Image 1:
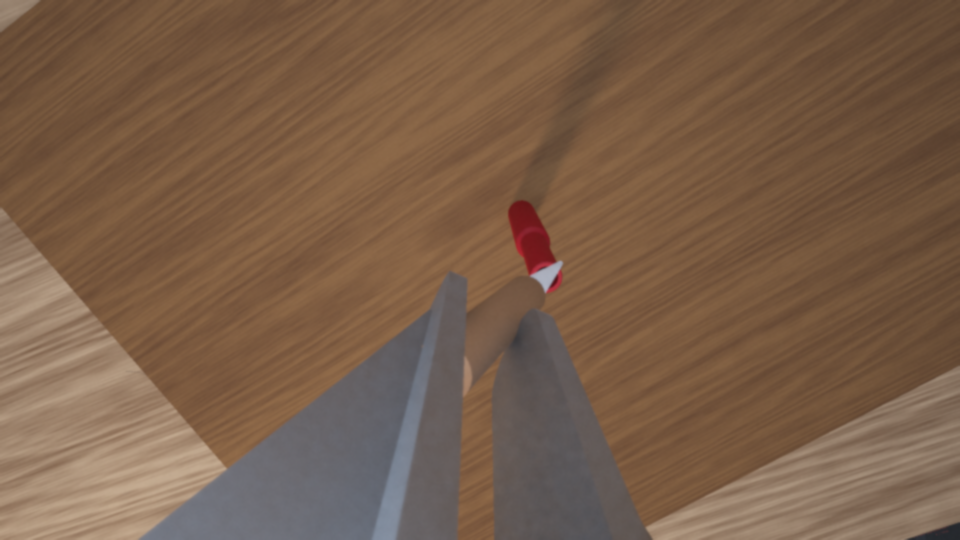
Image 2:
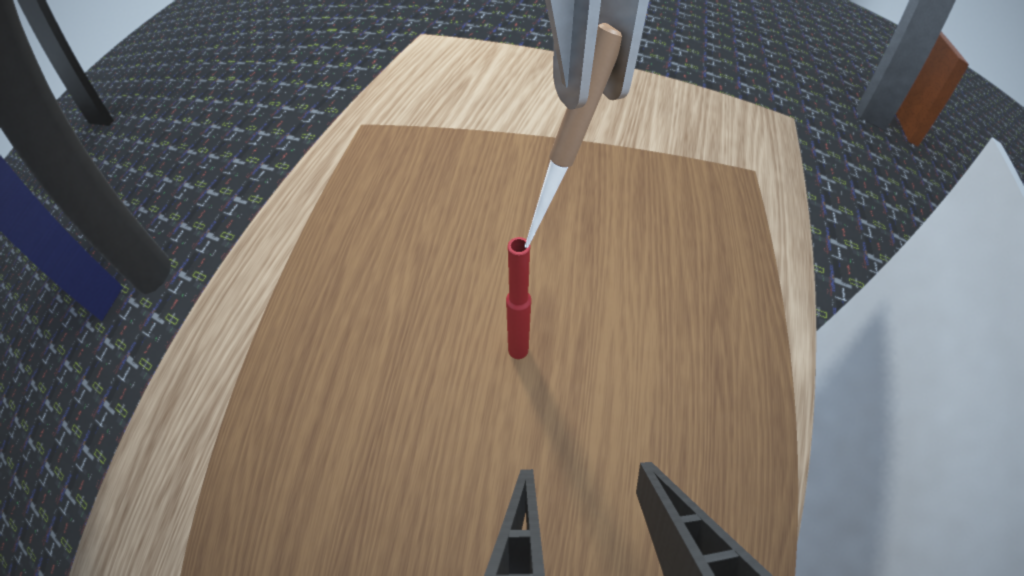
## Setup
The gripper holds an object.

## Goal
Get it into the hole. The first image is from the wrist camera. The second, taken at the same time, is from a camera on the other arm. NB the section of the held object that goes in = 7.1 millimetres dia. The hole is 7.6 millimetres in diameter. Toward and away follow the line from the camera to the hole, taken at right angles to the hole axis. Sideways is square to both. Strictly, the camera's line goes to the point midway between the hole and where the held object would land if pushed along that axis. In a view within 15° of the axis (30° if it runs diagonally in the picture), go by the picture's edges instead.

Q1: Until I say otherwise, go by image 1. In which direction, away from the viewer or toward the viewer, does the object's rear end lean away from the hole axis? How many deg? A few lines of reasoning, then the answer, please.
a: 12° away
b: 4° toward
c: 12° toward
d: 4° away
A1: Tip at x=560, y=263
50 mm back along its center line: x=521, y=299
If it were straight, that would be at x=590, y=321
The difference has a component of 43.6 px toward the viewer
At about 4.23 px/mm, that's 43.6 / 4.23 = 10.3 mm
Its rear end leans asin(10.3 / 50) = 12° that way, so its tip points away from the viewer
Answer: c
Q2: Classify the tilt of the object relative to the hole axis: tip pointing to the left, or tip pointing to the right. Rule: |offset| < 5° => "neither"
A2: Right
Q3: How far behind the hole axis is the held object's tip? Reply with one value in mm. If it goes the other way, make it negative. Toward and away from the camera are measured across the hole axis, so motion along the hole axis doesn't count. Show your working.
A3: Image 1: tip at x=560, y=263, hole at x=546, y=277
Image 2: tip at x=526, y=246, hole at x=518, y=245
Let g be the gap along the axis, d the offset away from image 1's camera, and s the offset to the right in image 1
s ≈ 5.8 mm
In image 1 it looks -2.6 mm out along the axis: 0.3 g + 0.95 d - 0.05 s = -2.6
In image 2 it looks -0.4 mm out along the axis: 0.6 g + 0.22 d - 0.77 s = -0.4
Solving: g = 8.7 mm, d = -5.2 mm
Answer: -5.2
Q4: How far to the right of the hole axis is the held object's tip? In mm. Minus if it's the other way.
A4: 5.8
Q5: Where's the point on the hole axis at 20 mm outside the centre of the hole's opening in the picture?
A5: x=554, y=297
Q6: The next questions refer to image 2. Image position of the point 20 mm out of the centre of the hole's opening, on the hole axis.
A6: x=519, y=217
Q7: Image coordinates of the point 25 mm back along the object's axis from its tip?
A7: x=543, y=202
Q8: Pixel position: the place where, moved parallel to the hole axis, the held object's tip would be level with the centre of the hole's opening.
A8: x=526, y=257
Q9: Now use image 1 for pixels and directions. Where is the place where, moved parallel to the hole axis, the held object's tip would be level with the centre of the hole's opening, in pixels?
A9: x=556, y=256
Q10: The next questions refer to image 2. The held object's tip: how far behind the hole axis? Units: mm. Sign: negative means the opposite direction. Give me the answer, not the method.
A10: -6.9
